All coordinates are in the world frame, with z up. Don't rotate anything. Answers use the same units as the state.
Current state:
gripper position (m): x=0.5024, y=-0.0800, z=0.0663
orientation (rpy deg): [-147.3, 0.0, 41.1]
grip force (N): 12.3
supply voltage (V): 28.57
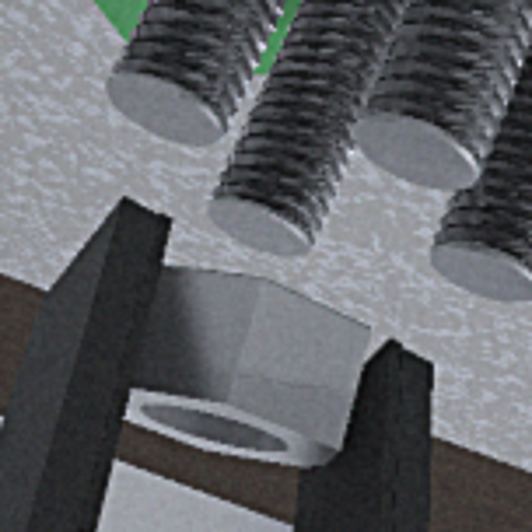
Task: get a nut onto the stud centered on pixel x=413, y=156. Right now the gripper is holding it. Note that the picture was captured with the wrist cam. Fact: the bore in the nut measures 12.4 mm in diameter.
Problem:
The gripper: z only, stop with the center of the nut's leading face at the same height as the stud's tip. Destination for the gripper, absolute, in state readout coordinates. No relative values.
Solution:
x=0.5024, y=-0.0800, z=0.0500
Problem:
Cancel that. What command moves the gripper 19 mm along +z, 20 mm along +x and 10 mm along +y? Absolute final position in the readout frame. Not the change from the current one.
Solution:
x=0.5224, y=-0.0700, z=0.0853
